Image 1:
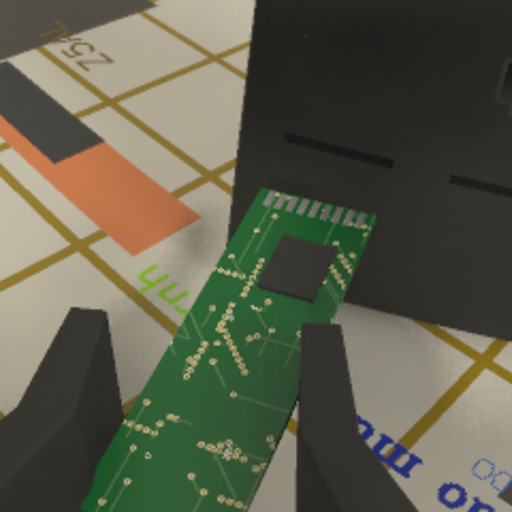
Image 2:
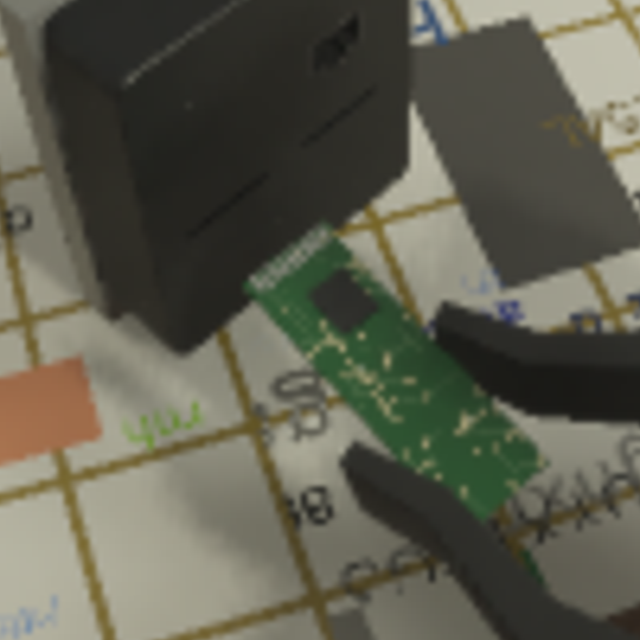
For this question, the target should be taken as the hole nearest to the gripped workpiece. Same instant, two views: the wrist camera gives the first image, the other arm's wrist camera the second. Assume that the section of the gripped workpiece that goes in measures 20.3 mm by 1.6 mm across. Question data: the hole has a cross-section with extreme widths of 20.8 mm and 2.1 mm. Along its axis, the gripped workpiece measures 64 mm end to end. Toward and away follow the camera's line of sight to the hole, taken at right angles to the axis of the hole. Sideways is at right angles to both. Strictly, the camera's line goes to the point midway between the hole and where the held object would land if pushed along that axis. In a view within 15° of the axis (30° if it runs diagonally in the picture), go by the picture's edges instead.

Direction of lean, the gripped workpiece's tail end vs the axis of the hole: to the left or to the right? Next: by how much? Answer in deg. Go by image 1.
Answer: 4° left
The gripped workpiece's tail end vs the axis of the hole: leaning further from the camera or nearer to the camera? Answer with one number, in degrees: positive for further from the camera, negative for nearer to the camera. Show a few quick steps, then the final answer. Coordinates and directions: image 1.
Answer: If it were straight, the gripped workpiece would be seen about 40° from end-on
It's seen about 49° from end-on
Its tail end leans 49 - 40 = 9° further from the camera, so its tip points nearer to the camera
Answer: 9
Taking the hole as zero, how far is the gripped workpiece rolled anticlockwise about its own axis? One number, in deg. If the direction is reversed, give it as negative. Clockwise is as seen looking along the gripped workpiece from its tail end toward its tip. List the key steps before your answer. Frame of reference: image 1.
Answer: Across its tip, its midline runs from (262, 190) to (376, 217)
Matched to the hole, that would run from (262, 184) to (375, 222)
So it's rolled about 7° anticlockwise
Answer: 7
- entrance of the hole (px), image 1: (338, 150)
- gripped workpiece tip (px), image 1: (318, 203)
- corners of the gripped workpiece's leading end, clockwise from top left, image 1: (262, 186), (376, 214), (375, 220), (262, 193)
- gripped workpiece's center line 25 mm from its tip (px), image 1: (261, 315)
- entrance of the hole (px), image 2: (226, 206)
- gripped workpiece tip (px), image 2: (283, 253)
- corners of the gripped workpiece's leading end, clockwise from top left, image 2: (241, 283), (324, 220), (324, 224), (242, 286)
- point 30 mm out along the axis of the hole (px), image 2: (334, 295)
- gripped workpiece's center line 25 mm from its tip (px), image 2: (368, 347)
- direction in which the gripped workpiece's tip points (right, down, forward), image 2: [-0.67, -0.65, 0.35]
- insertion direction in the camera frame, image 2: [-0.75, -0.52, 0.41]
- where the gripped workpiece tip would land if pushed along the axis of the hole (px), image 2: (226, 206)
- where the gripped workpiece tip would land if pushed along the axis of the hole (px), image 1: (338, 150)
